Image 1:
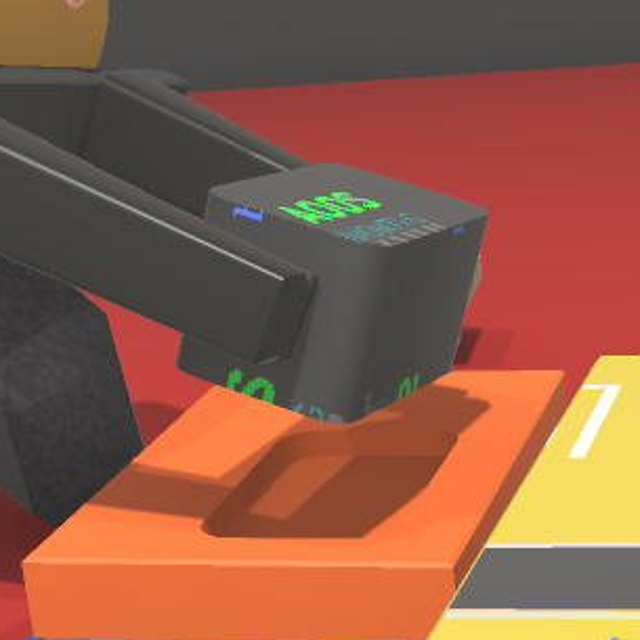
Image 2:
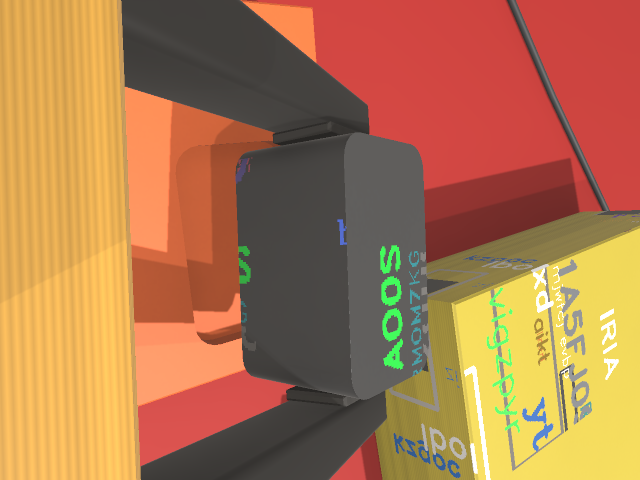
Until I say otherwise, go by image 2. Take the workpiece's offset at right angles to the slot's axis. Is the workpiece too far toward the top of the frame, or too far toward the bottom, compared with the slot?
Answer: Too far toward the bottom
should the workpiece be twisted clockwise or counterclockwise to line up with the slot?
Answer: counterclockwise
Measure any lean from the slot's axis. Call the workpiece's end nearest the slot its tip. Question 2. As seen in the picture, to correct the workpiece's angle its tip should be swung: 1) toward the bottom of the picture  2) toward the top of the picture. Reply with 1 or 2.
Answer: 2
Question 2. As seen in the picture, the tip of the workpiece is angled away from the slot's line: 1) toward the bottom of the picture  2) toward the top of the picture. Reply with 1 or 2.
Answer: 1
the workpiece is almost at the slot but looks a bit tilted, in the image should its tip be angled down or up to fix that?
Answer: its tip should be angled up.
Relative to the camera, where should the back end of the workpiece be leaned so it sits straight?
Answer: Toward the camera
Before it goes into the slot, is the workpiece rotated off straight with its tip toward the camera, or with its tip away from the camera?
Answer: It's rotated with its tip toward the camera.
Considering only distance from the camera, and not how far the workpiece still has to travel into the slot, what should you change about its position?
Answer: Move it closer to the camera
